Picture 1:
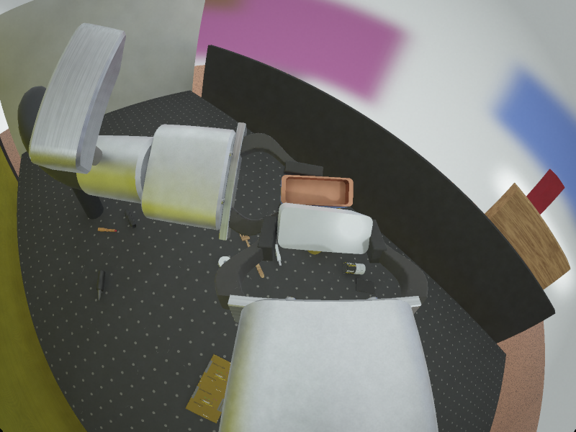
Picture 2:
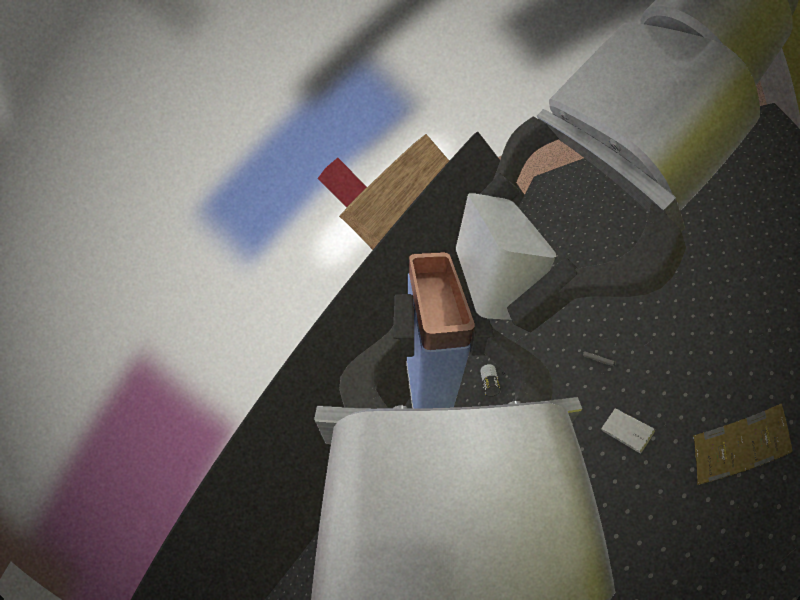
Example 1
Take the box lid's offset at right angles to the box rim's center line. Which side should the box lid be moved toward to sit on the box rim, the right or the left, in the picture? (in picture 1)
right
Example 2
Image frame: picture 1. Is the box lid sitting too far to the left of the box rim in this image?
Yes
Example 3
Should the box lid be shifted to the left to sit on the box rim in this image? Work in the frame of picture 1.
No
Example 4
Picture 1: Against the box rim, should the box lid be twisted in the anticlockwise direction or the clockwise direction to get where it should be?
anticlockwise
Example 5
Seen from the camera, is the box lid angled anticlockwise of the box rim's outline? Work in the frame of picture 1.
No
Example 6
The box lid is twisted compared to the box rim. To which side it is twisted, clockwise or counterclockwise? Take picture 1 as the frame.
Clockwise
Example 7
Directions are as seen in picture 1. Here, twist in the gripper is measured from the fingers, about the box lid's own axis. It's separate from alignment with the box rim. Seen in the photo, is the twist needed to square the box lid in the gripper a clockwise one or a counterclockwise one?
It's a counterclockwise twist.
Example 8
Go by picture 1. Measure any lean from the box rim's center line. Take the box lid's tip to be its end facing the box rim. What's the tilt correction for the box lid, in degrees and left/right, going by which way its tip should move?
4° right
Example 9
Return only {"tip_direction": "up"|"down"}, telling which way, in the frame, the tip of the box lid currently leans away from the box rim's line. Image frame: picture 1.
{"tip_direction": "up"}
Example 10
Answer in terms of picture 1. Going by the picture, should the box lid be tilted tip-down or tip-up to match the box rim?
tip-down
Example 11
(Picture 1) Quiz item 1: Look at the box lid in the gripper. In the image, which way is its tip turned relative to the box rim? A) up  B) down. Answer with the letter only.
A
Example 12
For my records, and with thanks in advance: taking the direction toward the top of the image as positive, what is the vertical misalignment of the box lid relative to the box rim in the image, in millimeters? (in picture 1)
-23 mm
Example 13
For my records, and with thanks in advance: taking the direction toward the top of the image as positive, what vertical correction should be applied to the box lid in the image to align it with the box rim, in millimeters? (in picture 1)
+23 mm
